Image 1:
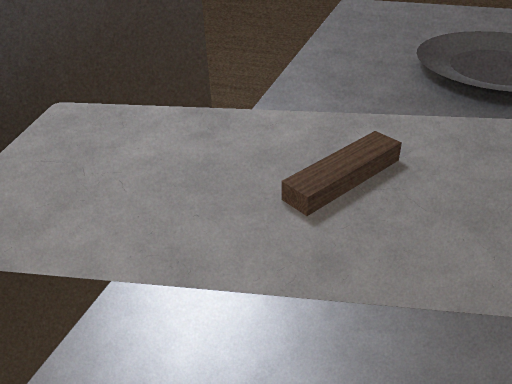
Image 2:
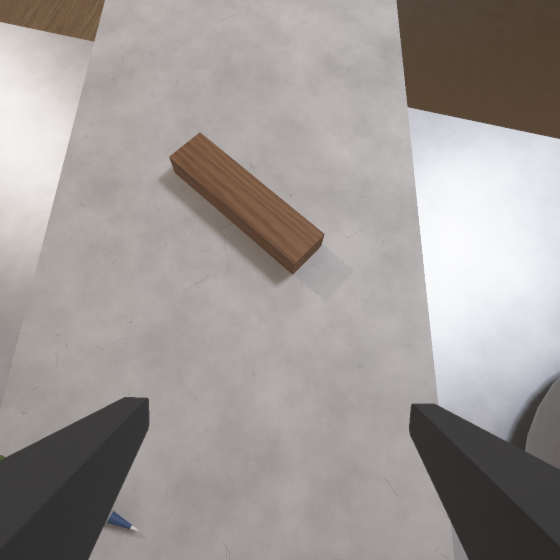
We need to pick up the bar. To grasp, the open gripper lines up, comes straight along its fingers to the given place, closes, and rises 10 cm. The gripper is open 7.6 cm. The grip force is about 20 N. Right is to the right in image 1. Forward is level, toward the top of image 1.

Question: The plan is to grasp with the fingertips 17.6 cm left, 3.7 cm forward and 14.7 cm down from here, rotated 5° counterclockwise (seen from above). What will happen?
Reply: The fingers miss it, and close on air.
